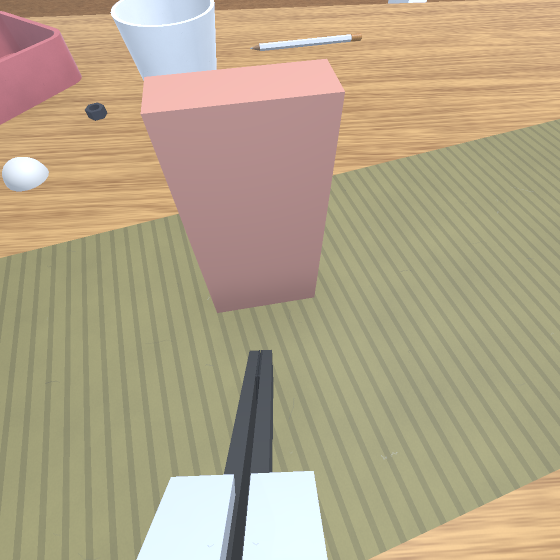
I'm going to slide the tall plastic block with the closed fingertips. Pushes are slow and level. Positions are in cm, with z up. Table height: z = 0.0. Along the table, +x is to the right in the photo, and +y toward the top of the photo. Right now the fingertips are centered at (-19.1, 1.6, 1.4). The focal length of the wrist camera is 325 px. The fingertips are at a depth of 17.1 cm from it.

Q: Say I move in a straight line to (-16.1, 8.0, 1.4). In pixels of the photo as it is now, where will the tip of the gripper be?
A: (312, 265)

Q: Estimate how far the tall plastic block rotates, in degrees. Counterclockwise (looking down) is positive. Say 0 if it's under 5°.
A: 29
